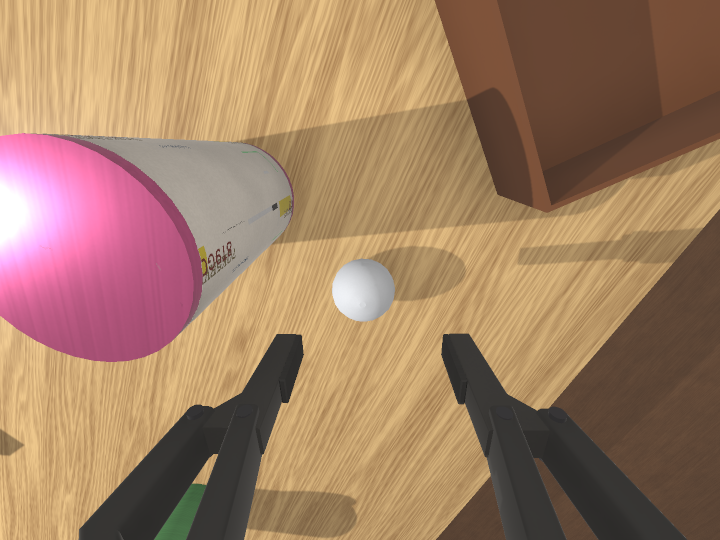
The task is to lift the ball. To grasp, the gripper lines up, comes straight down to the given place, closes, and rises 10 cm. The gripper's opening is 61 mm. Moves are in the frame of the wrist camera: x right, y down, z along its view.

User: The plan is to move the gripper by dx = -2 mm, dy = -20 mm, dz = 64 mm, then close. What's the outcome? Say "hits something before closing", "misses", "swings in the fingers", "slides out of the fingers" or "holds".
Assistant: holds

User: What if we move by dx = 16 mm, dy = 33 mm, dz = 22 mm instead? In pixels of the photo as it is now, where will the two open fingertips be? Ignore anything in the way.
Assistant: (342, 397) and (462, 398)

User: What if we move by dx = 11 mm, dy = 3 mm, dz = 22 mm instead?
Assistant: (332, 340) and (452, 340)

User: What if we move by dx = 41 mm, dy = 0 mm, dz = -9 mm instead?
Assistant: (397, 349) and (546, 349)

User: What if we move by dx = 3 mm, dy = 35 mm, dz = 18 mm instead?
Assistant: (314, 405) and (437, 406)

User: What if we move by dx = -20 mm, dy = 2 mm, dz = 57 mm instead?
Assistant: (287, 326) and (384, 325)

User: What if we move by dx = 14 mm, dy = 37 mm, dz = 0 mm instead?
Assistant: (334, 428) and (474, 430)

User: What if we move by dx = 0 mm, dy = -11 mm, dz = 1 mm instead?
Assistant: (303, 320) and (441, 319)

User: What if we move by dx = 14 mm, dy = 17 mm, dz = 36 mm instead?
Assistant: (340, 358) and (450, 358)
